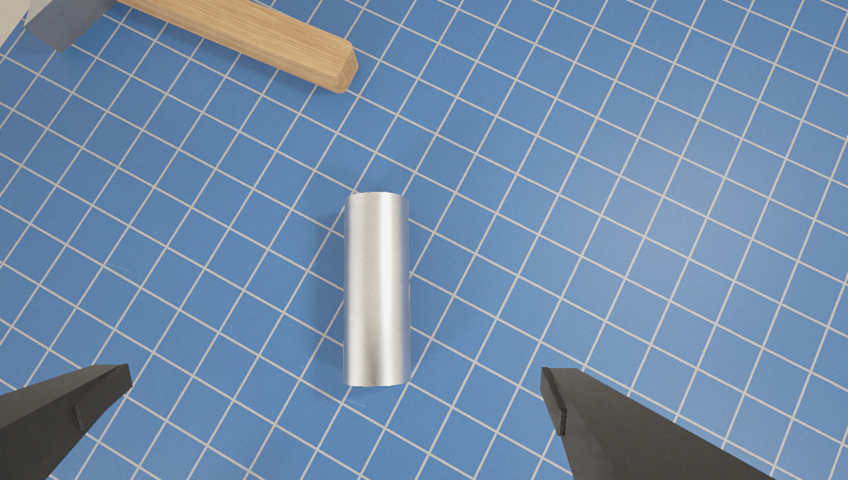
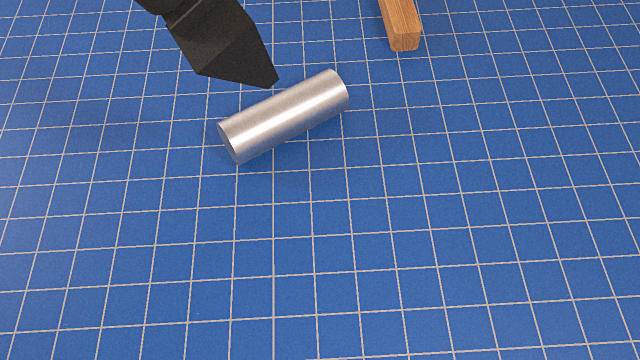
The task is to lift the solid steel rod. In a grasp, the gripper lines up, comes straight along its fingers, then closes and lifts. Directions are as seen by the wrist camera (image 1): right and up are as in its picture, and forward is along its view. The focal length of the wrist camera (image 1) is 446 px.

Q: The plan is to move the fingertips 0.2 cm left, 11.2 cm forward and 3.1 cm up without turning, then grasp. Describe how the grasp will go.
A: It slips out of the fingers as they lift.

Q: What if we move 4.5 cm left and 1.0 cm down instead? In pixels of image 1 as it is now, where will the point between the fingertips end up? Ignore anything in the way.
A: [167, 412]

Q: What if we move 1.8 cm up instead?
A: [333, 307]

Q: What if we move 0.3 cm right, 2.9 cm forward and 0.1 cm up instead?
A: [361, 346]

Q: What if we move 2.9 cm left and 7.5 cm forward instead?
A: [301, 323]

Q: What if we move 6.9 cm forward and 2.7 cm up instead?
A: [366, 261]

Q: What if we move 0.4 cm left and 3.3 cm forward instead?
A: [340, 346]

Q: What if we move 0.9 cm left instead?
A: [299, 376]

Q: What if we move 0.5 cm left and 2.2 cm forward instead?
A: [332, 355]
